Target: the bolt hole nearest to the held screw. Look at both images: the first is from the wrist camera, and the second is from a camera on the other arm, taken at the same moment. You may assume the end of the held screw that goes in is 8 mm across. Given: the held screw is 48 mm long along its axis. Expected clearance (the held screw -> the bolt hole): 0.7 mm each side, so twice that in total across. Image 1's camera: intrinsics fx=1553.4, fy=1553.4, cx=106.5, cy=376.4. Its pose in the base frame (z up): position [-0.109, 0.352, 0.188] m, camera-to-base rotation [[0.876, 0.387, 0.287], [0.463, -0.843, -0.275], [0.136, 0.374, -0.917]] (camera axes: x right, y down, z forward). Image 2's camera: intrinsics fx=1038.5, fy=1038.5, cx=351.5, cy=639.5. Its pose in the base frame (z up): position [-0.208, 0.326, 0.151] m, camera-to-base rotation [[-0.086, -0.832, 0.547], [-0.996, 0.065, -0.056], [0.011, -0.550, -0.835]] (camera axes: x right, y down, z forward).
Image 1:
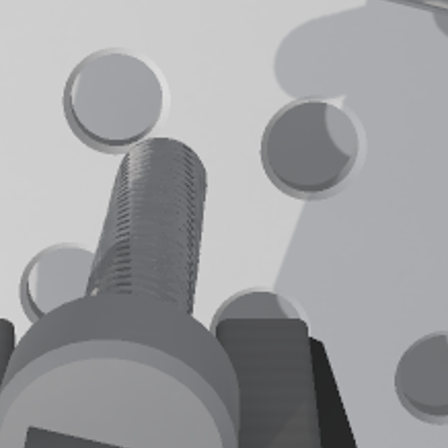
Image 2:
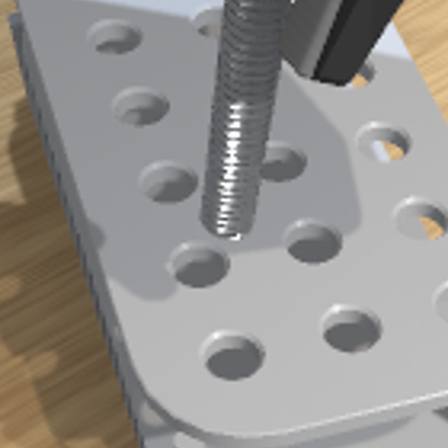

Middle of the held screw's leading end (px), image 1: [161, 178]
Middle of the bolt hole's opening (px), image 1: [116, 101]
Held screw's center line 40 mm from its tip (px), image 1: [121, 398]
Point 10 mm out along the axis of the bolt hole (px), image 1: [116, 120]
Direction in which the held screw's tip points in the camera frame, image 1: [0.10, -0.46, 0.88]
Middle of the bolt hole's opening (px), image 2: [231, 354]
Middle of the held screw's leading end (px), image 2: [226, 221]
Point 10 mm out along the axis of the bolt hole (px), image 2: [229, 310]
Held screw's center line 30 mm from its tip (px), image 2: [254, 29]
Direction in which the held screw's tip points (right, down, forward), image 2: [-0.22, 0.41, 0.88]
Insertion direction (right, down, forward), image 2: [-0.06, 0.43, 0.90]
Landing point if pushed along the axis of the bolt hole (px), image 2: [233, 332]
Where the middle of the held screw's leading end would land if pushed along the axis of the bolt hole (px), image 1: [155, 126]
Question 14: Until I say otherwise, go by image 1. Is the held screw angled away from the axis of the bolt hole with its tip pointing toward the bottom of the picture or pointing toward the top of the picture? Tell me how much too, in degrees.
Up, 7.6°
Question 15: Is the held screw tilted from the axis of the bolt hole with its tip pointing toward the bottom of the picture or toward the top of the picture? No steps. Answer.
Up
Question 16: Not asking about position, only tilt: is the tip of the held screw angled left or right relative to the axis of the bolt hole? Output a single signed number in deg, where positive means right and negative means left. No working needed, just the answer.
5.2
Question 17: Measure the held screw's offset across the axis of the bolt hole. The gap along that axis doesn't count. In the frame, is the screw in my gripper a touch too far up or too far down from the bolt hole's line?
down
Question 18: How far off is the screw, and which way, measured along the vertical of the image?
2.5 mm toward the bottom
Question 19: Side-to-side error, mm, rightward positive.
3.9 mm
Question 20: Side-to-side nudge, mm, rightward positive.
-3.9 mm
